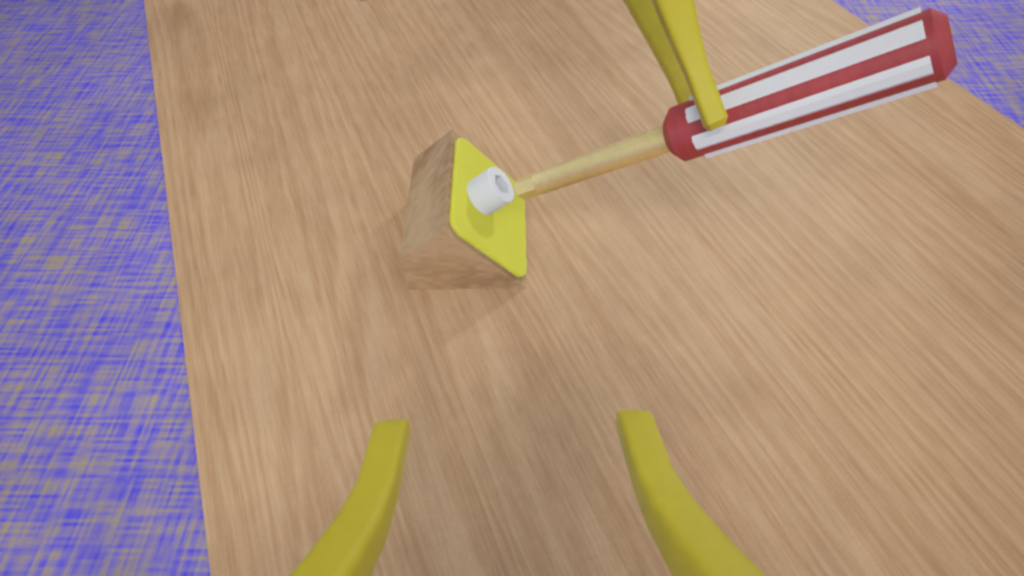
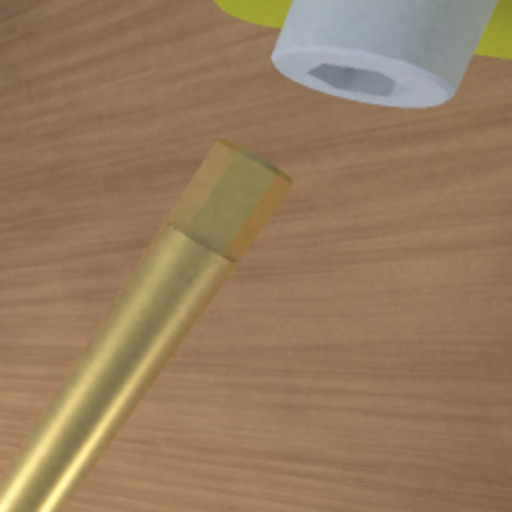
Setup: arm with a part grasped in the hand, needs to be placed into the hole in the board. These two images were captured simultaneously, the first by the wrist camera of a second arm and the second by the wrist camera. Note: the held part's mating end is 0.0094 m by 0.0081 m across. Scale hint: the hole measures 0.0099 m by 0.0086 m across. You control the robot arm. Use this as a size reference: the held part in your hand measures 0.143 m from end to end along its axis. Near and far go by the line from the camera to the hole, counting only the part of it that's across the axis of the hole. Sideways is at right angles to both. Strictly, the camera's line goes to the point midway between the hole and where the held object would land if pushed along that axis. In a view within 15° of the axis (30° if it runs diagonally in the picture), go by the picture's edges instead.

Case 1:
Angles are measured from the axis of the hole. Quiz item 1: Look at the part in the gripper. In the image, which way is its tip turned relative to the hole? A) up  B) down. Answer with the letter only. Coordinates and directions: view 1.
A
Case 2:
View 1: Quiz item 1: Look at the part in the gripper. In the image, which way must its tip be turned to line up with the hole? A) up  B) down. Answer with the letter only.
B
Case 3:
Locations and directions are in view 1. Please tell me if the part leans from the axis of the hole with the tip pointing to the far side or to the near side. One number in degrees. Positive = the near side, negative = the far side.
-10.8
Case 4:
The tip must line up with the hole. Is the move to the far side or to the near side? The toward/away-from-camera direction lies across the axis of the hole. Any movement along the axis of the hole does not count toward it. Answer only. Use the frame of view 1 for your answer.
Far side
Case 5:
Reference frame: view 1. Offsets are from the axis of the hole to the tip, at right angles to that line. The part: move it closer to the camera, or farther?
Farther
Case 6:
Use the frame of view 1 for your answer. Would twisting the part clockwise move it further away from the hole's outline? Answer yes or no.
Yes
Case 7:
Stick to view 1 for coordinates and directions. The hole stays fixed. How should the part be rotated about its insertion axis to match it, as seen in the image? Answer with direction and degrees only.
counterclockwise 22.6 degrees
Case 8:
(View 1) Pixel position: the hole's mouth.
(501, 184)
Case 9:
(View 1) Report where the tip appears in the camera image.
(520, 189)
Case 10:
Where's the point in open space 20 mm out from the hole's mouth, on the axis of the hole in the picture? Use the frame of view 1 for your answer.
(538, 160)
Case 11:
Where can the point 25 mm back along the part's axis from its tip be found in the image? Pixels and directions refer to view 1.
(569, 172)
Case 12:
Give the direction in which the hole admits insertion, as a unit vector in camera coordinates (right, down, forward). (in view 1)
[-0.76, 0.38, 0.53]
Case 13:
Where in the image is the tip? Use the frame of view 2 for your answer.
(257, 157)
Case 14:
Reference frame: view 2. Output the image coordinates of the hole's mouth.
(357, 80)
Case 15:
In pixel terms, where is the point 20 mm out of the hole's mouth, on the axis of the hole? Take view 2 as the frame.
(271, 282)
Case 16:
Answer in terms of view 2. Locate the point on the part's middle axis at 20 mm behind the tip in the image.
(150, 317)
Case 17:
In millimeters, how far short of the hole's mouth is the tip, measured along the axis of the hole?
8.3 mm
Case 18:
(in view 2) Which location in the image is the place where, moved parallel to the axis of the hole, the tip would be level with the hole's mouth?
(290, 76)
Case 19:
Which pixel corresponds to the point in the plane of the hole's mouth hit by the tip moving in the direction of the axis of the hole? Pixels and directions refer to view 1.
(505, 198)
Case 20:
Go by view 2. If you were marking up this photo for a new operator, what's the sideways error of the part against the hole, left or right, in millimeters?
Left, 6.1 mm
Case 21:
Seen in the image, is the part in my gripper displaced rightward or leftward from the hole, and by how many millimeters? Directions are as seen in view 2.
Leftward, 6.1 mm
